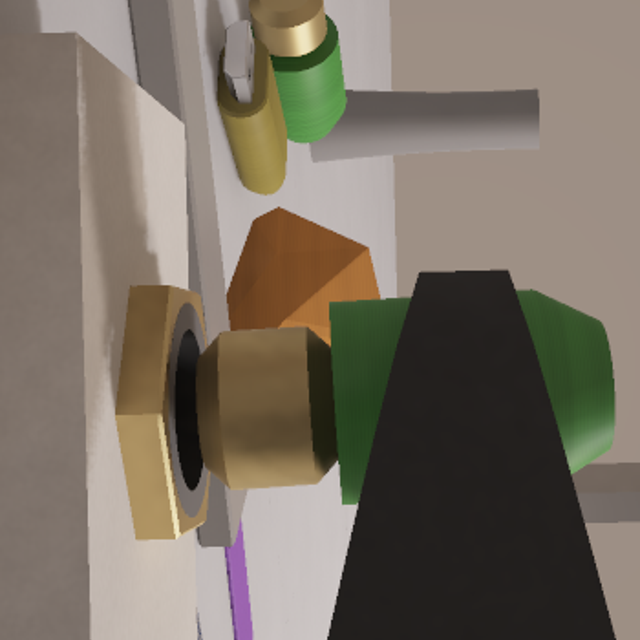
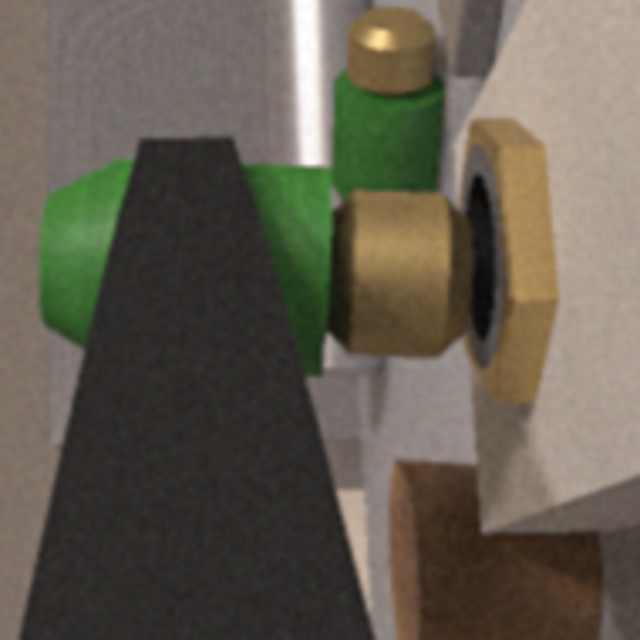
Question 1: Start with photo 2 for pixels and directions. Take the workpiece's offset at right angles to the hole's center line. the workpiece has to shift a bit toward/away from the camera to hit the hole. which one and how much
away, 0.8 mm
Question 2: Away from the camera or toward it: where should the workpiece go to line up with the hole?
Away from it
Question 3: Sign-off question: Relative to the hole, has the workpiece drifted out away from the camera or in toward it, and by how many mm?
In toward the camera, 0.8 mm
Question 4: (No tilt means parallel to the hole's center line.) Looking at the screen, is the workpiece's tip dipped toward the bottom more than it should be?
Yes
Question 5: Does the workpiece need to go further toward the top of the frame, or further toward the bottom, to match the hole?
Further toward the top
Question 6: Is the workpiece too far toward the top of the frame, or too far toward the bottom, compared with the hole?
Too far toward the bottom
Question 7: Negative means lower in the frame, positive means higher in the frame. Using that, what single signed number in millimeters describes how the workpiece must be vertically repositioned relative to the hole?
+2.1 mm
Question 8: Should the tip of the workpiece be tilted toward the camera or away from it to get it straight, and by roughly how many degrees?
Away from the camera, 3°
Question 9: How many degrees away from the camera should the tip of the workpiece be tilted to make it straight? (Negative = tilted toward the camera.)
3°
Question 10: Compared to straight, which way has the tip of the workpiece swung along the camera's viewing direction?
Toward the camera
